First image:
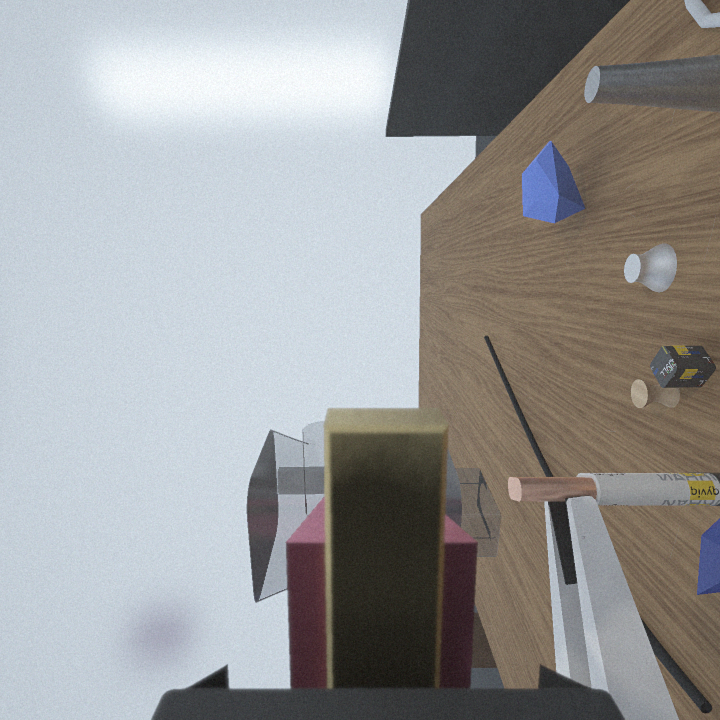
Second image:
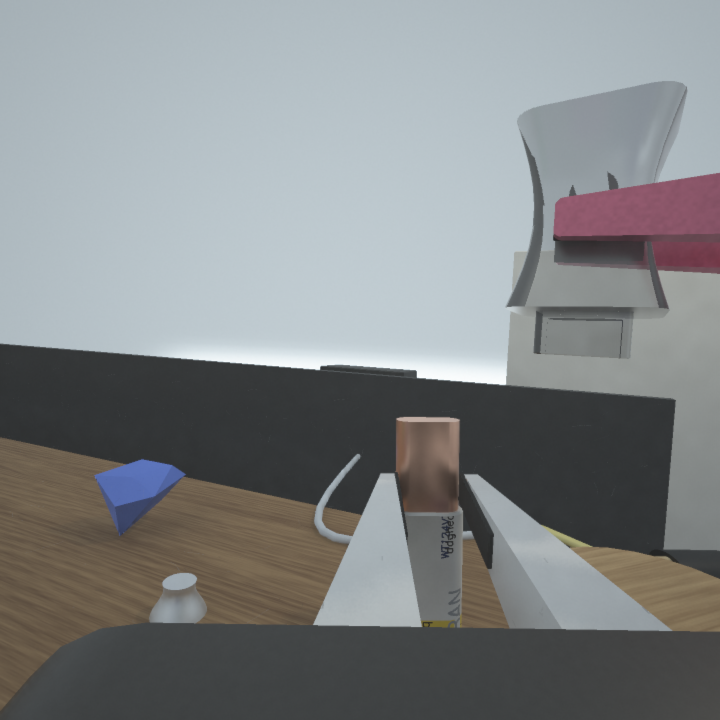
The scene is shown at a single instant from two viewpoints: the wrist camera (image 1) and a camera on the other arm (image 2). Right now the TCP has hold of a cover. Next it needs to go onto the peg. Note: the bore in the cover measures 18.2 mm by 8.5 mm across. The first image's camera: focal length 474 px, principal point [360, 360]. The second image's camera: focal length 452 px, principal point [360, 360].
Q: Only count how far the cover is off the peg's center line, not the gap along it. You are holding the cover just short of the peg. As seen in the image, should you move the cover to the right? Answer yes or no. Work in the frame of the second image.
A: No
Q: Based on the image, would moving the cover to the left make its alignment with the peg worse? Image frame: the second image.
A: No
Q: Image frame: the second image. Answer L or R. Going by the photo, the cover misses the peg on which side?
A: R
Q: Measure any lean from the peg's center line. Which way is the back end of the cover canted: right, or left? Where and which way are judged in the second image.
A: It's canted right.
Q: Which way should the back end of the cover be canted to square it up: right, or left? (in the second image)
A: It should be canted left.
